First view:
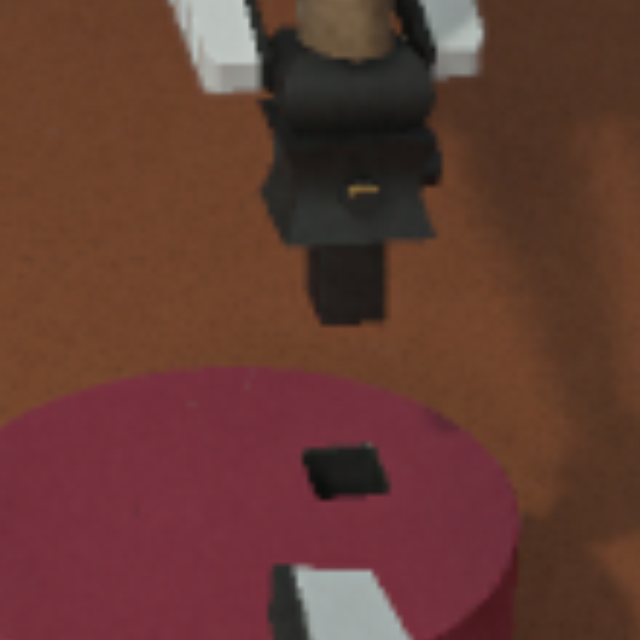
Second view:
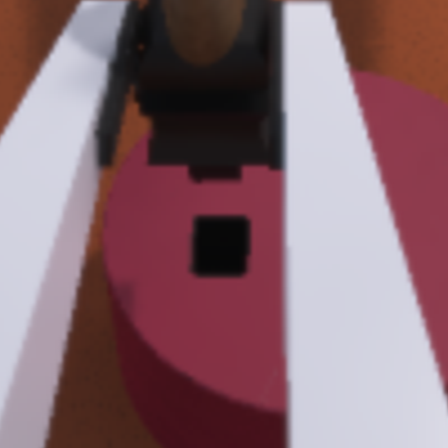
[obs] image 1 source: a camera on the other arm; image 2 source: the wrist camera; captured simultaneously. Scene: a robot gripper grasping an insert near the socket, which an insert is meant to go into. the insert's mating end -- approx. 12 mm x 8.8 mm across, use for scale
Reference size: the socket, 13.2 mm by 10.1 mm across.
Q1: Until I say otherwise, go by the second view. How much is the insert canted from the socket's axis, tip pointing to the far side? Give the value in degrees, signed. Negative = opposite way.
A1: 5
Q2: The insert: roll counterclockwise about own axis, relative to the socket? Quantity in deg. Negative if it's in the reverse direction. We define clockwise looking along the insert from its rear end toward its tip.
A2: 0
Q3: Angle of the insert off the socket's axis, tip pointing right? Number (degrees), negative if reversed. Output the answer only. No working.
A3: 2
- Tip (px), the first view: (345, 309)
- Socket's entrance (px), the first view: (345, 470)
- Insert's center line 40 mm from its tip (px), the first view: (344, 18)
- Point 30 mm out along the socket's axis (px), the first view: (345, 278)
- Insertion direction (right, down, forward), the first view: [0.06, 0.81, 0.58]
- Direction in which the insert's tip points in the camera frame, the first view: [0.04, 0.86, 0.51]
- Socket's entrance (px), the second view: (220, 244)
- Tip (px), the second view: (217, 154)
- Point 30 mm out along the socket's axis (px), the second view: (216, 136)
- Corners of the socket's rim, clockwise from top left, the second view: (194, 216), (248, 216), (246, 275), (190, 274)
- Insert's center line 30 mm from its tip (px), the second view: (207, 38)
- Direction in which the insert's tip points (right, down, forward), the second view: [-0.01, 0.65, 0.76]
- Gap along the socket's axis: 25 mm
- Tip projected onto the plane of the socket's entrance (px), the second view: (220, 244)
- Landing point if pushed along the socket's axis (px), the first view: (345, 471)
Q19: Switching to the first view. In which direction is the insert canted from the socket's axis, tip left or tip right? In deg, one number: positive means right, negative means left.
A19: 0
